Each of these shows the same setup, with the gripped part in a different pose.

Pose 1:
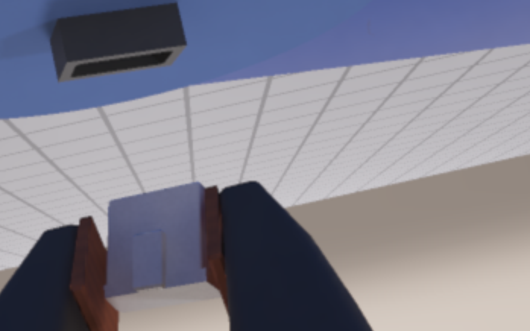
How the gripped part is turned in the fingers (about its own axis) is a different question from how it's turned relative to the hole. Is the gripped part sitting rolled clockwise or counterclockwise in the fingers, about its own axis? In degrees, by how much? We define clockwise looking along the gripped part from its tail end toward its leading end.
Counterclockwise, 12 degrees
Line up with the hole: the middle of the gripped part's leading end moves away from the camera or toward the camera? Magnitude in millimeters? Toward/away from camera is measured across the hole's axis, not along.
Away, 6.1 mm
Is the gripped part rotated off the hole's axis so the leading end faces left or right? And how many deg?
Right, 11 degrees
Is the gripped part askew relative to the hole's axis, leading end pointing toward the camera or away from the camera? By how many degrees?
Away, 18 degrees
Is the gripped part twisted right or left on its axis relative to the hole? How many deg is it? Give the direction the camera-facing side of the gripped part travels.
Left, 38 degrees
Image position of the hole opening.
(121, 64)
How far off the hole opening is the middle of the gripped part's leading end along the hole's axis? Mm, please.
23.7 mm

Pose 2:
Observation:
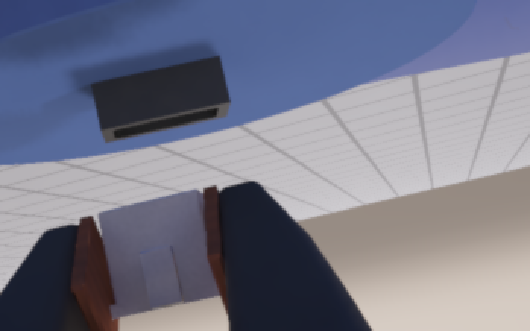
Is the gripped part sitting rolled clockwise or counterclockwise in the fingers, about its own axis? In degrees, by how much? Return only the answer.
0 degrees
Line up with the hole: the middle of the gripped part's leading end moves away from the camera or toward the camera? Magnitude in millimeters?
Away, 1.2 mm
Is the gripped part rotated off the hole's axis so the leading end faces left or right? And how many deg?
0 degrees
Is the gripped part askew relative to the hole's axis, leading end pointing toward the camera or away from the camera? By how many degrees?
0 degrees
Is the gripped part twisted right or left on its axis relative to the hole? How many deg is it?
Left, 11 degrees
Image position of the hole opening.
(165, 123)
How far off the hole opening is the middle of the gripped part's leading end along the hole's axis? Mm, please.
11.6 mm

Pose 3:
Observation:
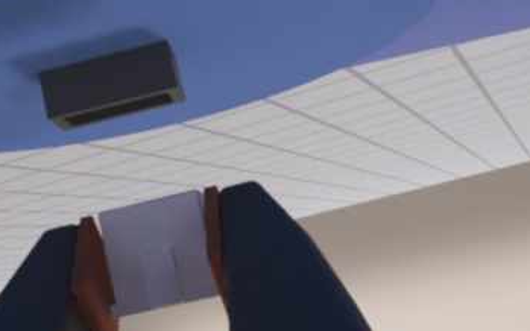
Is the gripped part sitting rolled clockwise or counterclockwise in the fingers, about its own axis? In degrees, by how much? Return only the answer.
0 degrees
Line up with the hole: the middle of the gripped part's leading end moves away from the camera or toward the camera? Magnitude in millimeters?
Toward, 1.5 mm
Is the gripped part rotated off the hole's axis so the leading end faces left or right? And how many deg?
0 degrees
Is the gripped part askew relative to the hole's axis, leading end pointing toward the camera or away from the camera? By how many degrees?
0 degrees
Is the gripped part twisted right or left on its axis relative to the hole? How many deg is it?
Left, 4 degrees
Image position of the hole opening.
(118, 110)
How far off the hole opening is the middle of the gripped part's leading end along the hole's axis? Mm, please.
14.6 mm

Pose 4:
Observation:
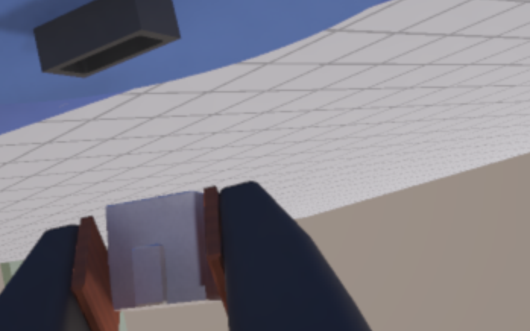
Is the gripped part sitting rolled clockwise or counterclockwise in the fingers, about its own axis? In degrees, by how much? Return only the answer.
Counterclockwise, 19 degrees
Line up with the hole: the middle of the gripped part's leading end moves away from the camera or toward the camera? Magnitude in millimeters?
Away, 1.3 mm
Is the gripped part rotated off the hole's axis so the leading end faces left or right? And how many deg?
Right, 8 degrees
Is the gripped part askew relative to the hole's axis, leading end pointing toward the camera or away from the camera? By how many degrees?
Away, 3 degrees
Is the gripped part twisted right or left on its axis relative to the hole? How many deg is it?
Right, 4 degrees
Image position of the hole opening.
(111, 55)
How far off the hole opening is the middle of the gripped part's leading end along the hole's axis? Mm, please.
24.0 mm

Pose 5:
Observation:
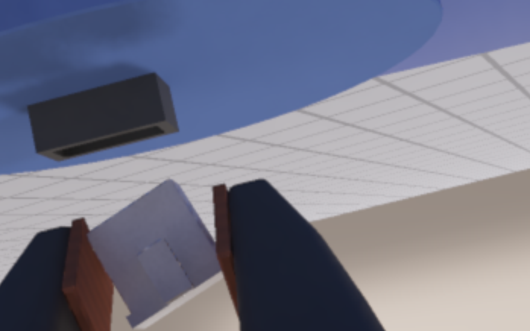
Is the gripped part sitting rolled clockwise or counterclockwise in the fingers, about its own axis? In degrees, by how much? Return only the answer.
Counterclockwise, 1 degree
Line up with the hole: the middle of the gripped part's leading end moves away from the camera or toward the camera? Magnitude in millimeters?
Toward, 3.4 mm
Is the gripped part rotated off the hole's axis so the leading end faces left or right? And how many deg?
Left, 19 degrees
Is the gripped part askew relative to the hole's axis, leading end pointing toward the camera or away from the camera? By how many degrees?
Away, 8 degrees
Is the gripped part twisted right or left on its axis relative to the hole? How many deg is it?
0 degrees
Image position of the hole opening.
(109, 142)
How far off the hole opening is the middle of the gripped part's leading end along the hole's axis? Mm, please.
10.1 mm

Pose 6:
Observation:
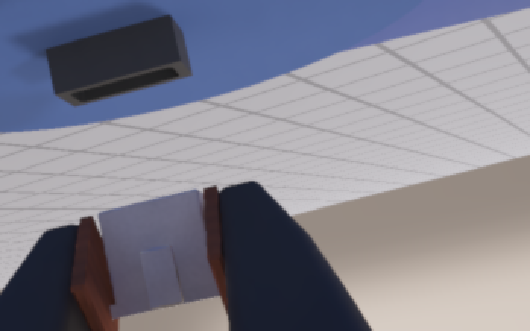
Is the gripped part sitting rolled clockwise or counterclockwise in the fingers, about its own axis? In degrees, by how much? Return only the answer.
0 degrees
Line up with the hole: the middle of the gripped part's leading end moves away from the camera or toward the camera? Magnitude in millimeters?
0.0 mm
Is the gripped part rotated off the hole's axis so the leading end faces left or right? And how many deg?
0 degrees
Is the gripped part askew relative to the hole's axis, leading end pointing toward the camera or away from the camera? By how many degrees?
0 degrees
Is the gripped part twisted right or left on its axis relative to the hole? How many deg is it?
0 degrees
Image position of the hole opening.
(125, 85)
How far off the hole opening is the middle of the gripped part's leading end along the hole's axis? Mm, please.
18.6 mm

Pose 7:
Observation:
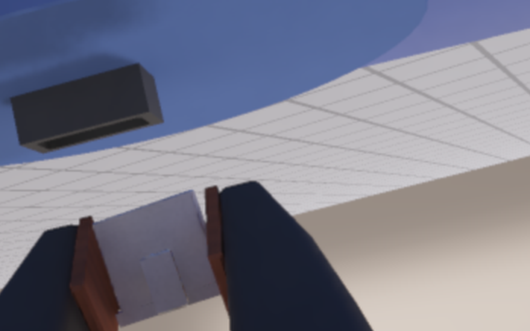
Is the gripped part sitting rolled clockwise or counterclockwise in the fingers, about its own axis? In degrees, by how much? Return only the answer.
Clockwise, 2 degrees
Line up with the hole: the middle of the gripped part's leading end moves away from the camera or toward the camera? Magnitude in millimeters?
Toward, 3.0 mm
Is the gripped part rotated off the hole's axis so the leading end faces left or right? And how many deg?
Left, 7 degrees
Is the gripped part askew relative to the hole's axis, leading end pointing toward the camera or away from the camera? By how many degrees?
Toward, 5 degrees
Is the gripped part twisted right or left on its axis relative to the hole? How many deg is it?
Right, 2 degrees
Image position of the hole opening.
(93, 133)
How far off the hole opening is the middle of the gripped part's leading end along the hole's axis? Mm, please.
11.8 mm

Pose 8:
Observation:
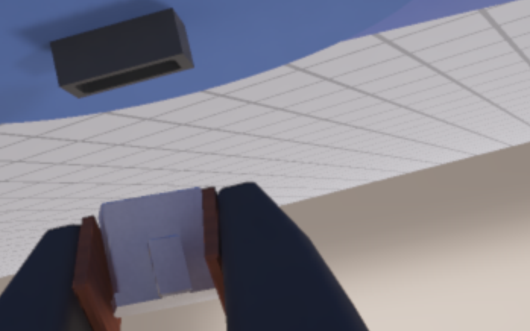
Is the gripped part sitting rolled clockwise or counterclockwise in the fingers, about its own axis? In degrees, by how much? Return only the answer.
Clockwise, 21 degrees
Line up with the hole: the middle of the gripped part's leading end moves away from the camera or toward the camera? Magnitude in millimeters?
Away, 1.5 mm
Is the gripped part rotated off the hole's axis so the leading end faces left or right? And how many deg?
Left, 1 degree
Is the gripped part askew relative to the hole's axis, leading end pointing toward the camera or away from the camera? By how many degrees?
Away, 12 degrees
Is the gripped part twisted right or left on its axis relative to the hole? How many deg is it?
Right, 21 degrees
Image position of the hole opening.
(128, 77)
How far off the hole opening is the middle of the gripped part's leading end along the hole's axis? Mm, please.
20.0 mm
